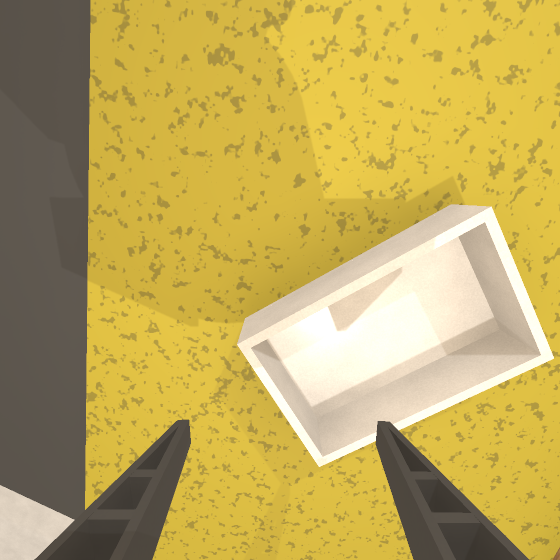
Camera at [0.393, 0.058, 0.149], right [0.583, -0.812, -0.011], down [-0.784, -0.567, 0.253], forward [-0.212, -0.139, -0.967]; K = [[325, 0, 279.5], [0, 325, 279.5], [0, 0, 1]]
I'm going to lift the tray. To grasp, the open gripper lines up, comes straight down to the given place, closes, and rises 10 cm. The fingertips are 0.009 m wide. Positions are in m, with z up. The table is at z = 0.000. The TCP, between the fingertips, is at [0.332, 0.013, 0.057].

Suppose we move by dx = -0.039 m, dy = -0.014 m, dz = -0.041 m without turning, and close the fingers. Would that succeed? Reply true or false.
false

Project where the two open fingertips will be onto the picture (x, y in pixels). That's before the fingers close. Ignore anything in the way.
[196, 441] and [323, 442]

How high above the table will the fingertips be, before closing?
0.016 m

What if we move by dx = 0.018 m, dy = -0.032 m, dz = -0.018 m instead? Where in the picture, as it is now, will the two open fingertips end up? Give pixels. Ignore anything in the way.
[297, 408] and [458, 409]

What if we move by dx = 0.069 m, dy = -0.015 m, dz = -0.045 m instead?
[333, 264] and [479, 265]

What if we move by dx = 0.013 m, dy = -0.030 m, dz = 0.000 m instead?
[284, 449] and [469, 450]

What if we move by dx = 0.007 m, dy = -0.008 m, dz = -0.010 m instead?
[227, 411] and [399, 412]

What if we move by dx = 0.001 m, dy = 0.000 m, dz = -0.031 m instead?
[211, 378] and [358, 379]

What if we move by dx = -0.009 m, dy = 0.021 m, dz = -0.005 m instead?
[129, 410] and [308, 411]
